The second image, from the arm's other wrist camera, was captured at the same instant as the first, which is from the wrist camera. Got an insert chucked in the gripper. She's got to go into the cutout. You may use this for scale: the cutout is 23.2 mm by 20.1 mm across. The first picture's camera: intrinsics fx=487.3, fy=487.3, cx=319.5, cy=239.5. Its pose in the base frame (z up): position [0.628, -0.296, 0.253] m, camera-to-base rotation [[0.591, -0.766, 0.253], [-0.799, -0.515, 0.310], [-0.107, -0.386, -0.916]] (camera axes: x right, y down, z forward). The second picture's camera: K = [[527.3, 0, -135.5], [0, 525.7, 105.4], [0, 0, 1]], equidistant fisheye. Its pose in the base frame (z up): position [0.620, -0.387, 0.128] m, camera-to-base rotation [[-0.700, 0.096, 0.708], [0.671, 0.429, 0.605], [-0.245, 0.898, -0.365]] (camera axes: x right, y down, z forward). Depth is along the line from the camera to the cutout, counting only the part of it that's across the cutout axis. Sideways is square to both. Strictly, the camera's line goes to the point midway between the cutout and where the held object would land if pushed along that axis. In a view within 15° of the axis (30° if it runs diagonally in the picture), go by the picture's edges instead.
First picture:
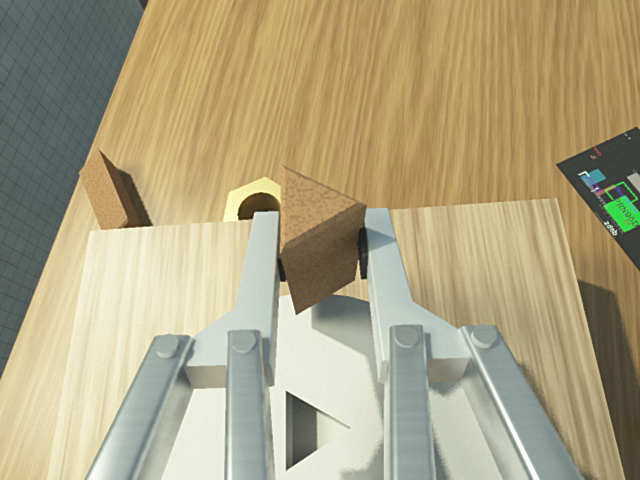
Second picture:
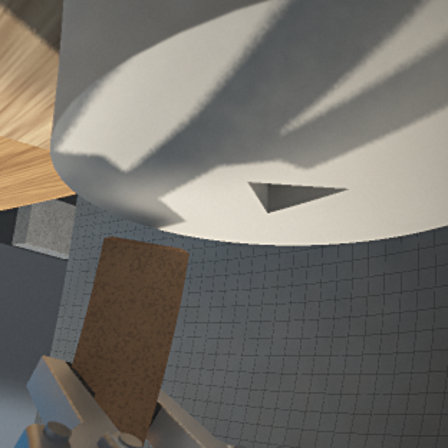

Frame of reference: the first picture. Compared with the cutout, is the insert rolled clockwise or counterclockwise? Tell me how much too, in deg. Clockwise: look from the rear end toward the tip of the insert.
0°

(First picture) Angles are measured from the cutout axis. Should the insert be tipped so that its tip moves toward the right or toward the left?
Its tip should move toward the right.

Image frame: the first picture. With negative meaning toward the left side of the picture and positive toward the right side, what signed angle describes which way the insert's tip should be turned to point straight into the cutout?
+5°

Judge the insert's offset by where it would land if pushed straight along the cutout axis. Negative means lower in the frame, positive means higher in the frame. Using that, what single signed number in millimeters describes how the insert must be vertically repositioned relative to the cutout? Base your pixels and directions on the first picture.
-45 mm

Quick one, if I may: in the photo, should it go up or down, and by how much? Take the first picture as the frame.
Down, 45 mm

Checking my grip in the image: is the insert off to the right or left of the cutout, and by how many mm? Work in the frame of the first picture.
Right, 3 mm

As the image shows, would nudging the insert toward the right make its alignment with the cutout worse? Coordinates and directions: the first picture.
Yes
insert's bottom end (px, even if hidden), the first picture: (315, 282)
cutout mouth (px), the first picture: (307, 428)
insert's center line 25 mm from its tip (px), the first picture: (313, 255)
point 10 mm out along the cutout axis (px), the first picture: (302, 427)
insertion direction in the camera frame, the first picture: [0.11, 0.39, 0.92]
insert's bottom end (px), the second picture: (144, 247)
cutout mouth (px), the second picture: (288, 196)
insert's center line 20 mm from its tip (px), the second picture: (127, 323)
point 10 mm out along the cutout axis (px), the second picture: (288, 245)
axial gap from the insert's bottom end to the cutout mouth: 5 mm
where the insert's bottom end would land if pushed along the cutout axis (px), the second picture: (146, 228)
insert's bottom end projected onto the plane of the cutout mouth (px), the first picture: (317, 287)
